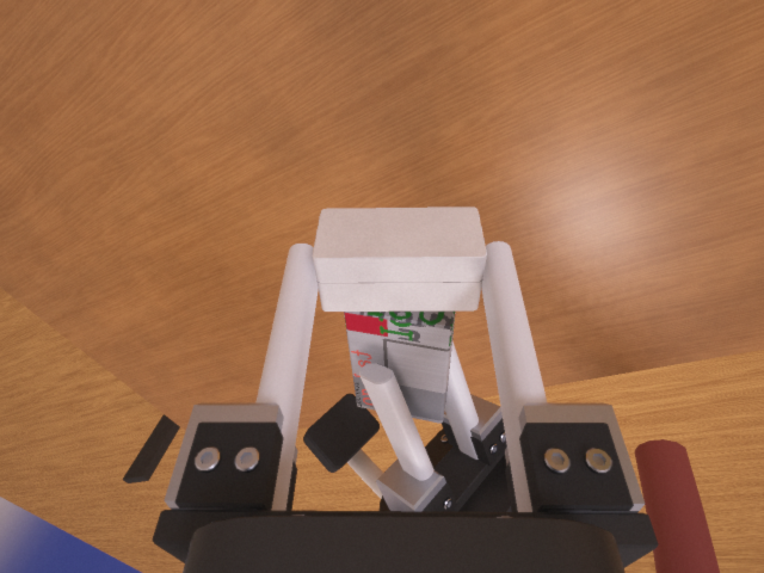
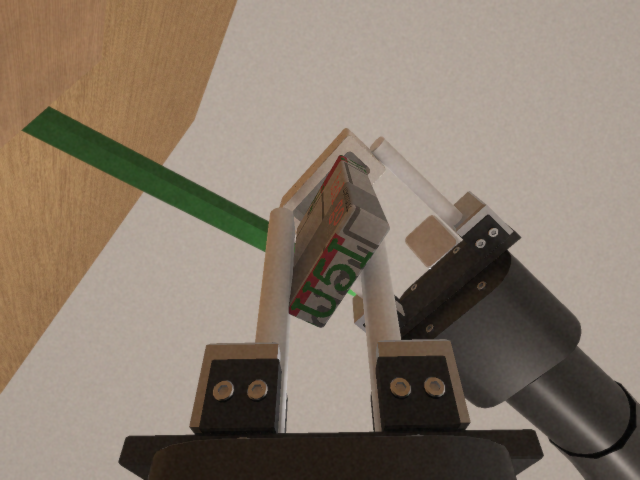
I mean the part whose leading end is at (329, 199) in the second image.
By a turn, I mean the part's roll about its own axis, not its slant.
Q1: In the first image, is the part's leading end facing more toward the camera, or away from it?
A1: toward

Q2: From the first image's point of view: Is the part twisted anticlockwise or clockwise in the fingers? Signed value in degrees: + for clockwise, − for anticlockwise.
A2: -30
